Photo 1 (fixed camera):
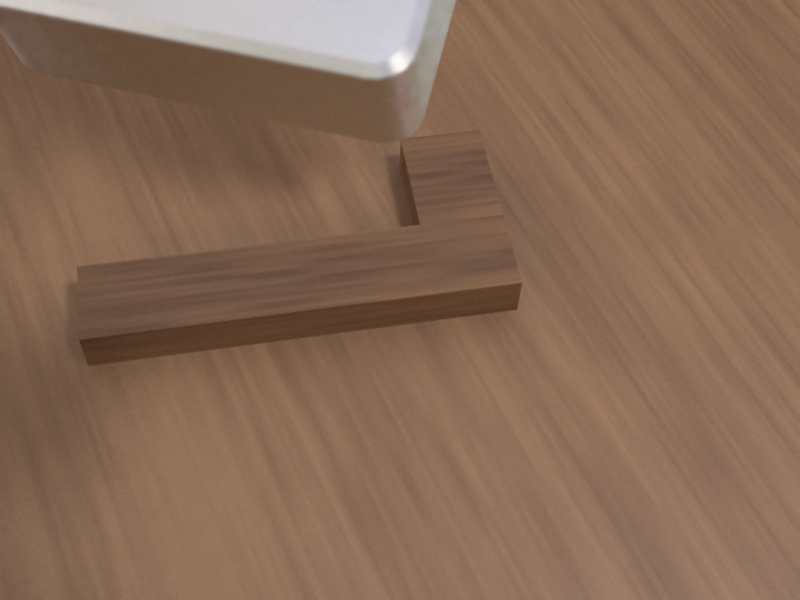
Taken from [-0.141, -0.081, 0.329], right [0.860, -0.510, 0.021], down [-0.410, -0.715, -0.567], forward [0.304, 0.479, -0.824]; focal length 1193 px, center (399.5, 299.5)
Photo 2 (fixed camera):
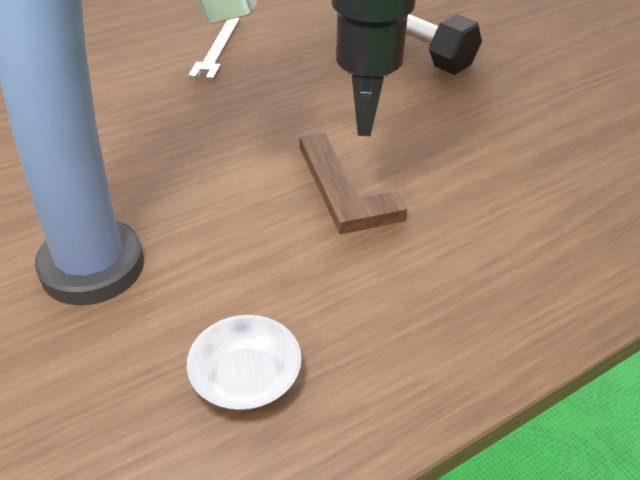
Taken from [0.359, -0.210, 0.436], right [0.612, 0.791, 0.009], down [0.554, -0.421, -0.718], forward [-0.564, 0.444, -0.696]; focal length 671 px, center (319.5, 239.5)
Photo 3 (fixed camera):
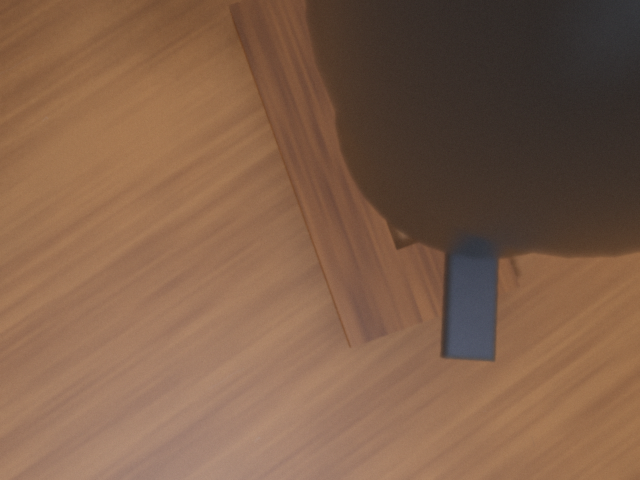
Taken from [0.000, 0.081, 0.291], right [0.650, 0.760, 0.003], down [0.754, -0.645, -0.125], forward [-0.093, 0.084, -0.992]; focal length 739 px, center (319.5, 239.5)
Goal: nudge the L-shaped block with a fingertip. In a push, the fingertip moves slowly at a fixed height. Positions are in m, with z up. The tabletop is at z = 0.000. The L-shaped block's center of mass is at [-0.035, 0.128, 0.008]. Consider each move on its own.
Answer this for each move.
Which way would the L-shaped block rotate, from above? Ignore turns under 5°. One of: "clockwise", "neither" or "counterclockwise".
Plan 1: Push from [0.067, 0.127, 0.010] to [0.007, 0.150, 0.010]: counterclockwise
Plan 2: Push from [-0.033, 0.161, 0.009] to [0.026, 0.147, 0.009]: clockwise
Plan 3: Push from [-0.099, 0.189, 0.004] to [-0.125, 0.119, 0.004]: counterclockwise
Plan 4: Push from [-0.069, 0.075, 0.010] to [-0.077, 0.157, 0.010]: clockwise
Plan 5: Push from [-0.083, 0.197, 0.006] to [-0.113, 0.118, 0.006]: counterclockwise
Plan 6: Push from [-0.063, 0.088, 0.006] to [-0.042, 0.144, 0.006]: clockwise
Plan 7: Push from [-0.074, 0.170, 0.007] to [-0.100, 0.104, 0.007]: counterclockwise
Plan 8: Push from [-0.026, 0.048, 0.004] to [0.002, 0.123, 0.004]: counterclockwise
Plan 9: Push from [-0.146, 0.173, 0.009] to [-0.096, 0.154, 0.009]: neither
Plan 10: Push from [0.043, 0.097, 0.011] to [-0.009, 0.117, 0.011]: neither
